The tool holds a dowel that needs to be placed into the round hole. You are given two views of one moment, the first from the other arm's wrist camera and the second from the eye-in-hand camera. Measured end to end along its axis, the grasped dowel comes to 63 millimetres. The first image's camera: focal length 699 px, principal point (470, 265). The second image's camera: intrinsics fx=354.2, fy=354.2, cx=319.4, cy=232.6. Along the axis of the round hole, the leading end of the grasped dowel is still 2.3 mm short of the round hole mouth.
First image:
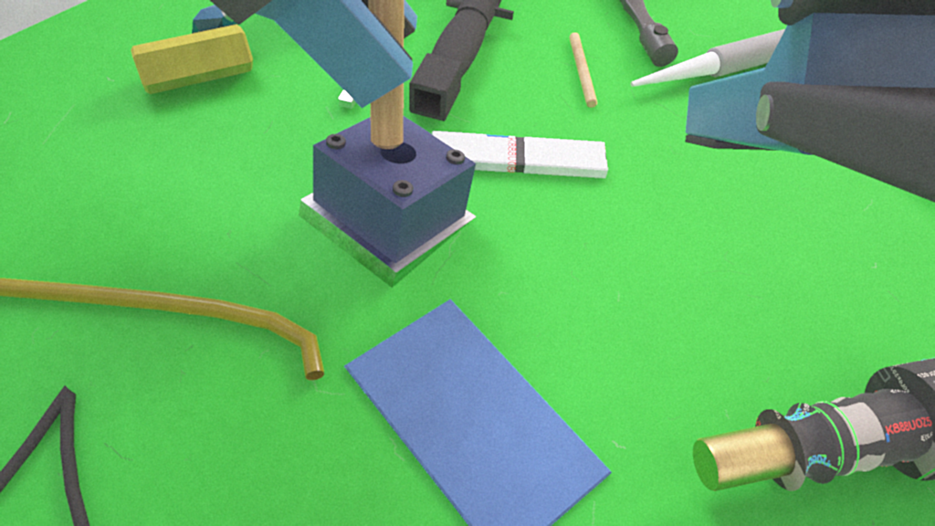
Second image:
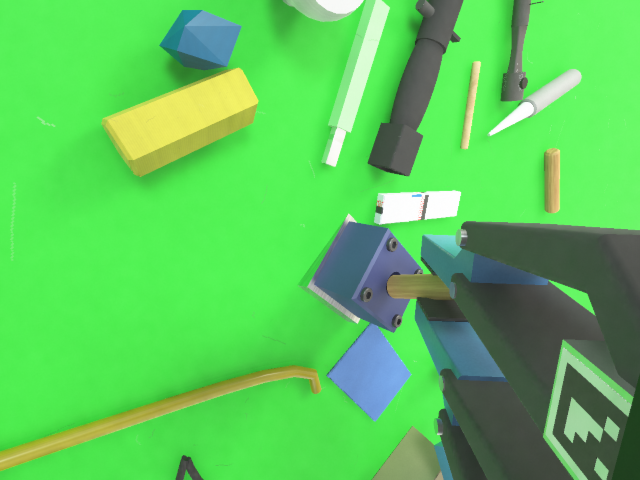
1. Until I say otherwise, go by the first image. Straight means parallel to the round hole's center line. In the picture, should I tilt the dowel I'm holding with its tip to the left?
Yes
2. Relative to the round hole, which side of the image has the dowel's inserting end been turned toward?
Right
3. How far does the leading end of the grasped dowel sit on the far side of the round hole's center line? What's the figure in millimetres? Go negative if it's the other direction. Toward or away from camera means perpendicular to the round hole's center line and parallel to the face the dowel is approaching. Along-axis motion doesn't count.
0
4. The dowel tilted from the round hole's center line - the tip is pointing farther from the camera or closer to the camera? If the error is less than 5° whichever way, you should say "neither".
Closer
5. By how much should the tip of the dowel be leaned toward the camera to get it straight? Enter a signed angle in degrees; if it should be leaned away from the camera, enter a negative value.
-17°
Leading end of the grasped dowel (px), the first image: (387, 144)
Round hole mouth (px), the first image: (398, 152)
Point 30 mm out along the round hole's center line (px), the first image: (406, 77)
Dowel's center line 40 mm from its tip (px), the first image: (386, 24)
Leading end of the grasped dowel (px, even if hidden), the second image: (392, 286)
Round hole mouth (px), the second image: (394, 284)
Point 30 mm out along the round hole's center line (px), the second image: (450, 302)
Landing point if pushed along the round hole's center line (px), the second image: (388, 285)
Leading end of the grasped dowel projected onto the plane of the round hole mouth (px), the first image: (386, 150)
